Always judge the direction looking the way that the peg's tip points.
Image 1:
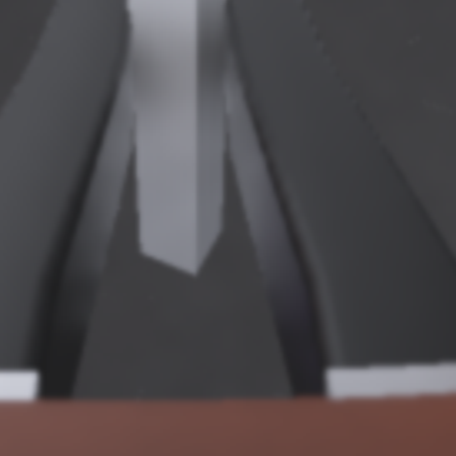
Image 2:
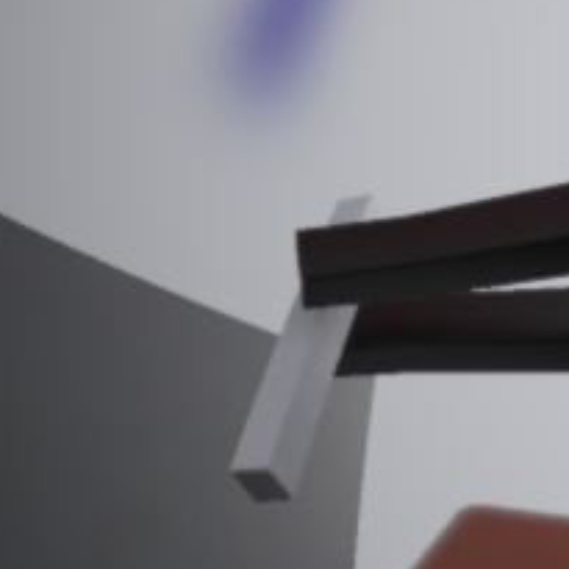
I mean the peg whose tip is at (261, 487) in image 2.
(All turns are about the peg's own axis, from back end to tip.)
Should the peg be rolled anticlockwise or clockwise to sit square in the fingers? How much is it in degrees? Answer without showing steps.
anticlockwise, 27°
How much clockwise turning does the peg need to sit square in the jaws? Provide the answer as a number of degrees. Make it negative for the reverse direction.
-27
